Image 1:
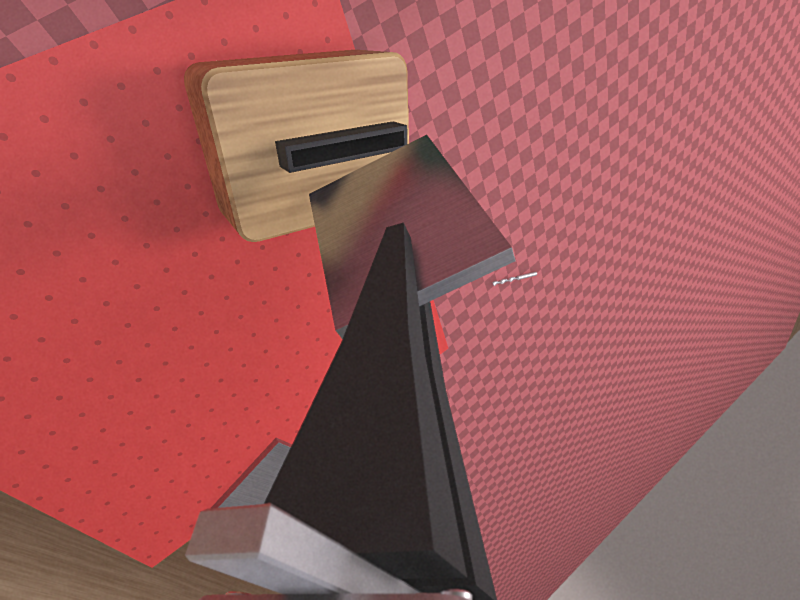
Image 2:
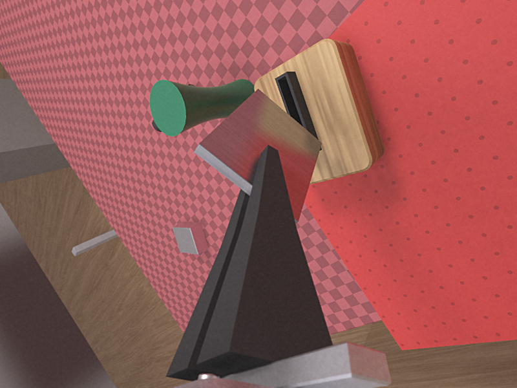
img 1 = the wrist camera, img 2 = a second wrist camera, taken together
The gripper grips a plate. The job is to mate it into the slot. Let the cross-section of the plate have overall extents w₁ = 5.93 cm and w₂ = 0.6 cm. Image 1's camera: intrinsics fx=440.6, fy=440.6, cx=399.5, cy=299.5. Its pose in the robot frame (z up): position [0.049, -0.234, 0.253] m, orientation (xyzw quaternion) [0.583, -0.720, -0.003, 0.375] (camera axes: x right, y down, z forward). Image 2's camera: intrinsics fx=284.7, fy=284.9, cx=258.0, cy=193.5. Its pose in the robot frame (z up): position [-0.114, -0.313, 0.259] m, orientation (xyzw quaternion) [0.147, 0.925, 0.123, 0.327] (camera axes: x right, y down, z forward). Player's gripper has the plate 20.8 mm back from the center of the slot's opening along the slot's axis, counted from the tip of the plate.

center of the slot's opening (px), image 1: (351, 148)
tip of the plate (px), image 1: (369, 169)
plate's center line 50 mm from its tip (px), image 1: (395, 228)
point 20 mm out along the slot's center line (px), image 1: (371, 156)
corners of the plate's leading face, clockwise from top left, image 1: (308, 193), (426, 134), (431, 146), (315, 204)
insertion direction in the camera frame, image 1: [-0.54, -0.44, 0.72]
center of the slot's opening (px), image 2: (294, 116)
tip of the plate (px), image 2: (288, 119)
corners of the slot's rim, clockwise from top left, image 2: (277, 80), (285, 75), (311, 151), (303, 154)
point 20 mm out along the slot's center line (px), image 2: (281, 119)
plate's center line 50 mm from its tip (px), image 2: (269, 150)
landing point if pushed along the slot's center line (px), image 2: (301, 116)
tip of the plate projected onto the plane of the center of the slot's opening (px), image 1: (348, 160)
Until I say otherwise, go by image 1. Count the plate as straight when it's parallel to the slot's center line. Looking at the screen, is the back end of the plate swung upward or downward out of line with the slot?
downward
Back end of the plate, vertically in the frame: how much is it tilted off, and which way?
17.4°, down
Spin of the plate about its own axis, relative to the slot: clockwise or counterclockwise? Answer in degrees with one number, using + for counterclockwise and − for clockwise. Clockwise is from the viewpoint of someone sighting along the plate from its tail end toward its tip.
23.4
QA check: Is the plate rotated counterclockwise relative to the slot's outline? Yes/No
Yes
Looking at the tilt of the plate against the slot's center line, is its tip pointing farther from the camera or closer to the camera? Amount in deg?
farther, 11.4°
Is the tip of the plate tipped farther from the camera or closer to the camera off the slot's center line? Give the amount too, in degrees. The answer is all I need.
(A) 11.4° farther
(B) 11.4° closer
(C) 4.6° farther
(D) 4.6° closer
A
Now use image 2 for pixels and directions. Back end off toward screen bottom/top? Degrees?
Toward screen bottom, 16.7°
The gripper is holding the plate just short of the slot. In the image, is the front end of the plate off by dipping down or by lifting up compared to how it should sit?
up
